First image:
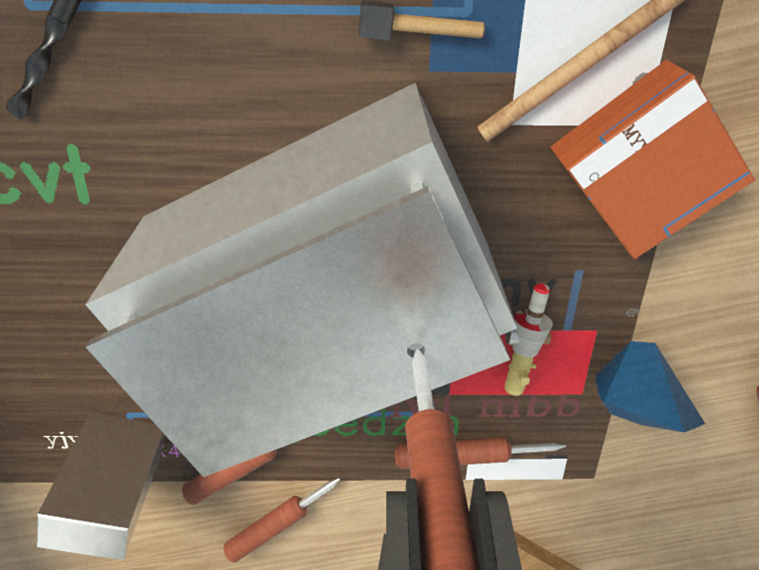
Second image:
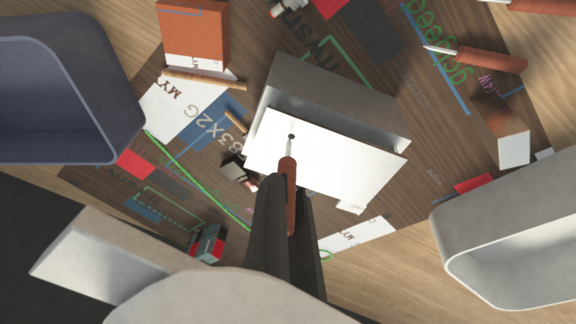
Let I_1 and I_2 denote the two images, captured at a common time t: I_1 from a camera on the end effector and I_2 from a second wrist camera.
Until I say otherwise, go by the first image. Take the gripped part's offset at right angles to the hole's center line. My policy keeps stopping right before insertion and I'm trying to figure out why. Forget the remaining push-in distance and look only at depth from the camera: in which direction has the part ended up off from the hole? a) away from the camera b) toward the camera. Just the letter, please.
b
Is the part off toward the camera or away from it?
toward
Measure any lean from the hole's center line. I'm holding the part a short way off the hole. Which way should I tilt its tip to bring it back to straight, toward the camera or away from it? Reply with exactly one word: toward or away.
away
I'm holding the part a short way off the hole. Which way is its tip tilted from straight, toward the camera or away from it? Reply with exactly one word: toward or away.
toward
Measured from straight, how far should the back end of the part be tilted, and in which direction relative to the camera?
5°, toward the camera
